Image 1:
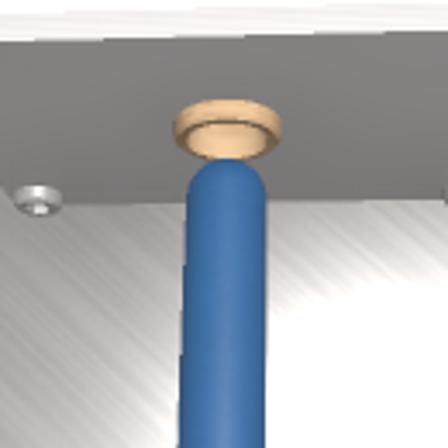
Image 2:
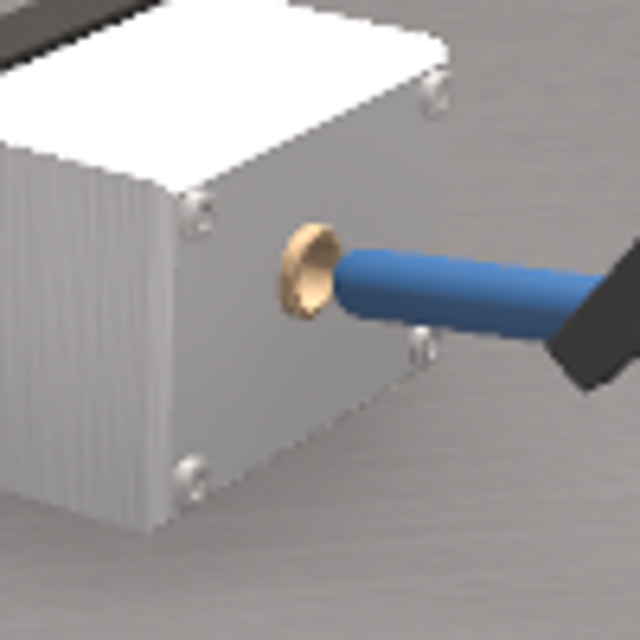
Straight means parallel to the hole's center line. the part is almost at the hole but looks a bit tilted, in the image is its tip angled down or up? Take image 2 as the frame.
its tip is angled down.

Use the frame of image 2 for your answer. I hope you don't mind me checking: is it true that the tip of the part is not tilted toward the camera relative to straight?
Yes
